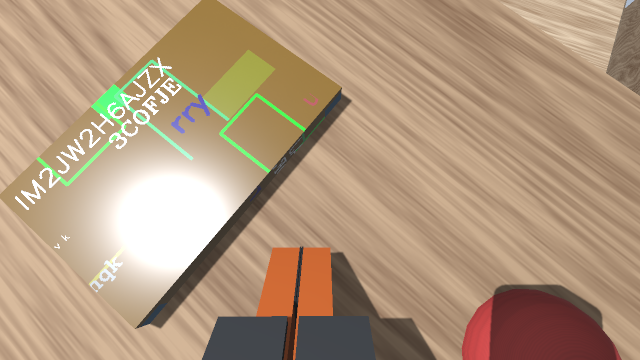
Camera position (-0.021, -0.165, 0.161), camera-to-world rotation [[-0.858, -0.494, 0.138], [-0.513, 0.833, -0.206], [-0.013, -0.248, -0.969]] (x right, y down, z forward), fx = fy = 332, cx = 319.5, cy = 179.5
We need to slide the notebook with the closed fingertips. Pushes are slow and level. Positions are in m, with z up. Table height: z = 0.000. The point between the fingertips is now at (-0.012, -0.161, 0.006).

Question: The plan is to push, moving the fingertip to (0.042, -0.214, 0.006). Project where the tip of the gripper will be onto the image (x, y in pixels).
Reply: (266, 113)

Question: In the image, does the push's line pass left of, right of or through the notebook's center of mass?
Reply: Right of it

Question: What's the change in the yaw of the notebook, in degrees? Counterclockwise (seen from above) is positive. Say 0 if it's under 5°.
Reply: 24

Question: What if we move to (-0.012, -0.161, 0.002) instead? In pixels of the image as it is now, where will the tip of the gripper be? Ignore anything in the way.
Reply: (303, 263)

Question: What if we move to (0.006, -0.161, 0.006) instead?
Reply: (268, 241)
